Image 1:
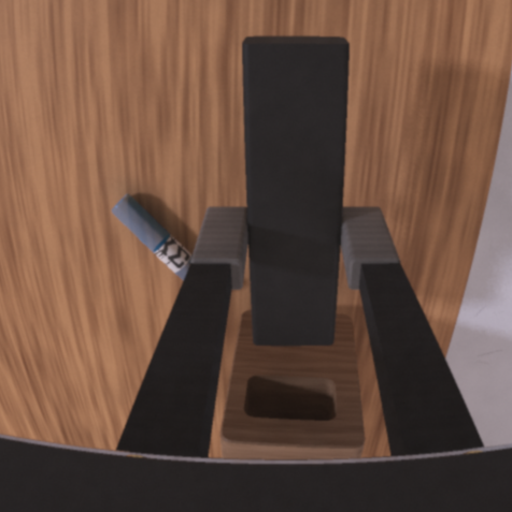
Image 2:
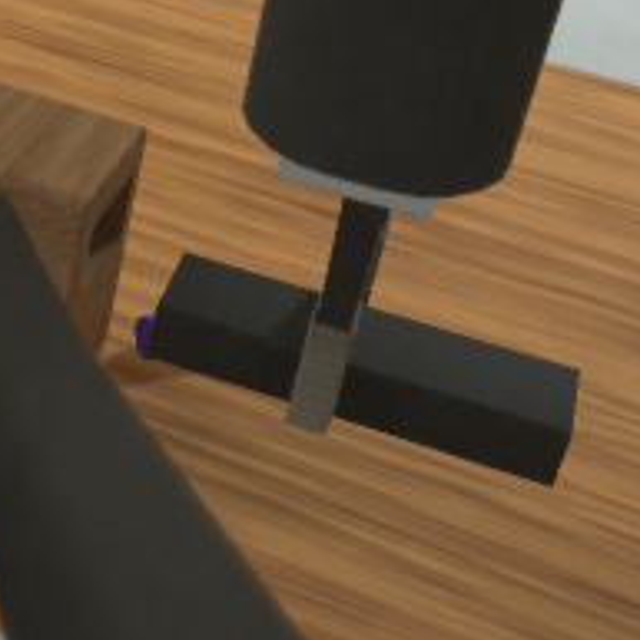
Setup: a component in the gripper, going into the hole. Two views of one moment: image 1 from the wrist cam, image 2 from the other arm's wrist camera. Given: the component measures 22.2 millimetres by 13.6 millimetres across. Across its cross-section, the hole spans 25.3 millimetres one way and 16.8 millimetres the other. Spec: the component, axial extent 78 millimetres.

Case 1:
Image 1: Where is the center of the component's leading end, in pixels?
(293, 329)
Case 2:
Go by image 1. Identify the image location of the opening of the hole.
(290, 397)
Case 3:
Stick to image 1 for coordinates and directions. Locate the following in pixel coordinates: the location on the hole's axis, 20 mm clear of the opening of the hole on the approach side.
(294, 344)
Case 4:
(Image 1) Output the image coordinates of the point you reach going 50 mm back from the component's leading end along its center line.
(294, 161)
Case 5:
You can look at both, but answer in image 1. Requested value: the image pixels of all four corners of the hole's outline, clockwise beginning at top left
(248, 374), (335, 378), (337, 421), (242, 416)
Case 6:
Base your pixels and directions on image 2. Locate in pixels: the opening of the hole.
(107, 232)
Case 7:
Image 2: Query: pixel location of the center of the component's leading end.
(166, 303)
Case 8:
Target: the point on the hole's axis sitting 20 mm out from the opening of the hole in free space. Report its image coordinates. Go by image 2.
(202, 263)
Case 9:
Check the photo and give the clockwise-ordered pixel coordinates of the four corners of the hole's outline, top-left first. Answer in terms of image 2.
(134, 170), (121, 236), (80, 296), (92, 227)
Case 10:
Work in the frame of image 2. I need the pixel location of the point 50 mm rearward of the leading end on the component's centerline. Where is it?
(413, 380)
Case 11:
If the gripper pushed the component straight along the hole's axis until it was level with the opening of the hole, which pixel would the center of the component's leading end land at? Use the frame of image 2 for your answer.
(99, 280)
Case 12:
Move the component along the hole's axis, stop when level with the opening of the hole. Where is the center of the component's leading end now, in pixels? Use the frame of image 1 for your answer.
(291, 367)
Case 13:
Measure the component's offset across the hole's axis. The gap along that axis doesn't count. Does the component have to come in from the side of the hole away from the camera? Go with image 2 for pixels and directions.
Yes
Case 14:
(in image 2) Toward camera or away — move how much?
7 mm toward the camera.
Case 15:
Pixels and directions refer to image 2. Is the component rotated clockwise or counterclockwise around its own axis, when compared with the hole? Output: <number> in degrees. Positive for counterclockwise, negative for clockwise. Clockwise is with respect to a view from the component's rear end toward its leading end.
2
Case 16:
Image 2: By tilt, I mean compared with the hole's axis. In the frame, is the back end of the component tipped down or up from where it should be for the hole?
up
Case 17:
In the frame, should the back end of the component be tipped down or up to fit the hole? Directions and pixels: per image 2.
down
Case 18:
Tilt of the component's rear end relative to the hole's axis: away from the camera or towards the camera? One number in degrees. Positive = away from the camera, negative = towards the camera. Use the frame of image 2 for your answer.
1
